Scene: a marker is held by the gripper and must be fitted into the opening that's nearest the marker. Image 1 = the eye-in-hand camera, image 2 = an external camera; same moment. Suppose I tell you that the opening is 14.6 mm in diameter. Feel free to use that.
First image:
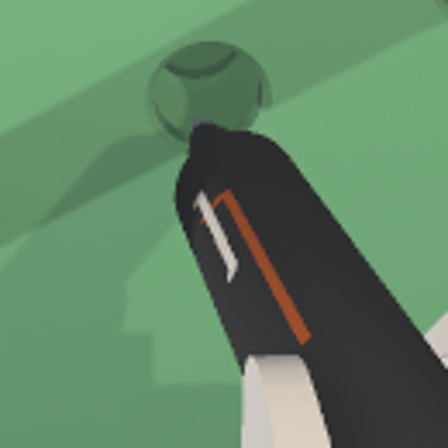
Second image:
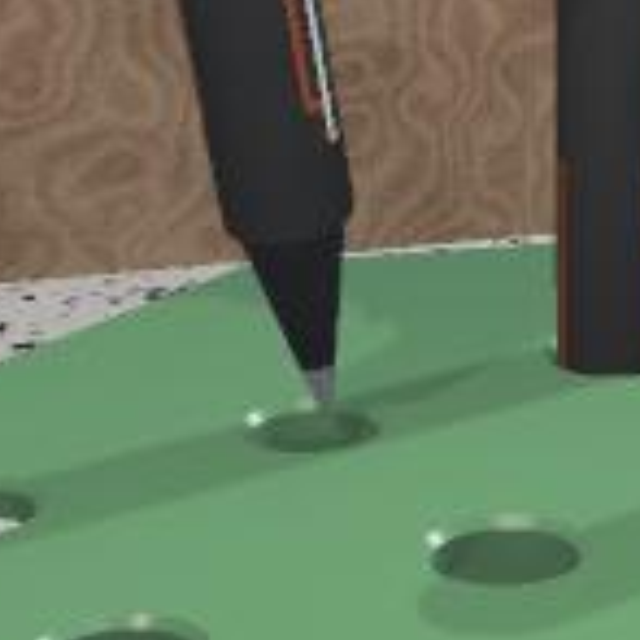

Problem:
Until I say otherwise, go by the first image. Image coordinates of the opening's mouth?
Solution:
(208, 100)
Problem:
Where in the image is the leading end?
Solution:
(197, 122)
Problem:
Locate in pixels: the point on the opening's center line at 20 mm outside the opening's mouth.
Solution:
(224, 178)
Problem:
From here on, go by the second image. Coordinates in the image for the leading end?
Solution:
(325, 407)
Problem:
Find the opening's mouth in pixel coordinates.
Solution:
(312, 424)
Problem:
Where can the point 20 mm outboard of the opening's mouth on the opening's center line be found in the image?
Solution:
(301, 248)
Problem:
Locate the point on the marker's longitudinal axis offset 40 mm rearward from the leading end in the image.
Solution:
(260, 60)
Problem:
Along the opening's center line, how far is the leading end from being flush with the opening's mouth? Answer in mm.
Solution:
0.9 mm
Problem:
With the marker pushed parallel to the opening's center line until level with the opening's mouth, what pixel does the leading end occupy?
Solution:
(325, 415)
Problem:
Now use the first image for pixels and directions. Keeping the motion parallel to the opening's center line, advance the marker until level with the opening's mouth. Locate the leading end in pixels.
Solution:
(197, 119)
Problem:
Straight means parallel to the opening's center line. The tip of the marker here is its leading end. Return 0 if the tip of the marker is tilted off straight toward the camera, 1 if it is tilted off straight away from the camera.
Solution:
1
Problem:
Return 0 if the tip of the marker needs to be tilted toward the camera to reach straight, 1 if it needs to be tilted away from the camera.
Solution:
0
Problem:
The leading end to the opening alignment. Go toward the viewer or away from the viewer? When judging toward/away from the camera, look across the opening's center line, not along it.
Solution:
Toward
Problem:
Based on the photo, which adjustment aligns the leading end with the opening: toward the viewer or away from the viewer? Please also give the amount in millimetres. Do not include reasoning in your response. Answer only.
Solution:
Toward, 2.4 mm
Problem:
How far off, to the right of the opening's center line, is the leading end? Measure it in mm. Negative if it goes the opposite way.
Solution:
-2.0
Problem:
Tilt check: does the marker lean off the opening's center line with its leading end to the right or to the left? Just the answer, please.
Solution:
Left
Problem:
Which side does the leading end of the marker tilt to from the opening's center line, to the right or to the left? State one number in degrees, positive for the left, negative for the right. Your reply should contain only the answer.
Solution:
8
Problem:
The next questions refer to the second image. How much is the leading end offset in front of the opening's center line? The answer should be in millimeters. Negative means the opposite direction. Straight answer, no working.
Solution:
-2.8
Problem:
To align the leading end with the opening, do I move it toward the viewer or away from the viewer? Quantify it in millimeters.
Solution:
Toward, 2.8 mm
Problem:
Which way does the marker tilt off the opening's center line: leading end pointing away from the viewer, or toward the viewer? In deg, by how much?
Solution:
Away, 7°
